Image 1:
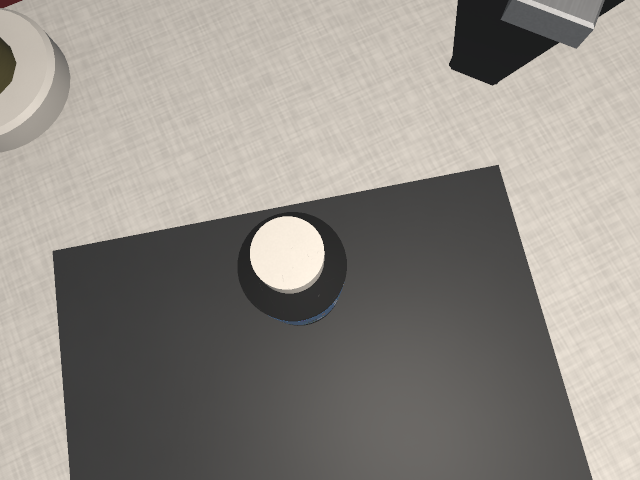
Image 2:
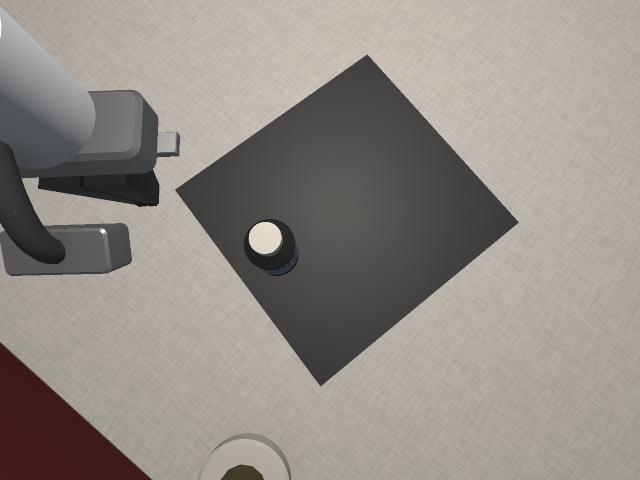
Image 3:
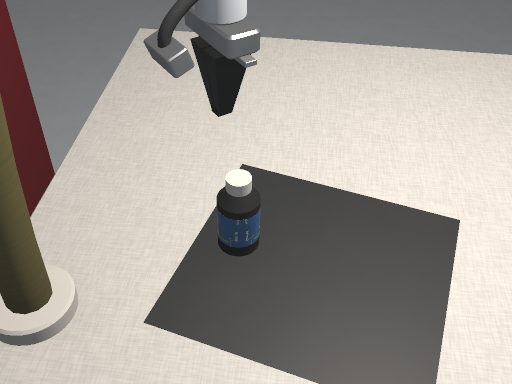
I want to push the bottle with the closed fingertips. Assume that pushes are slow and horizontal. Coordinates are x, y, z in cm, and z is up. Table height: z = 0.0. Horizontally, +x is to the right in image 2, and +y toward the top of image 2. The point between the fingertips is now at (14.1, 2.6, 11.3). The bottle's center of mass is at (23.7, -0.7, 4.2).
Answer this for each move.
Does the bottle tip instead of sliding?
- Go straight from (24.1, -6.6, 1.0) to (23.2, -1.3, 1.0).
No.
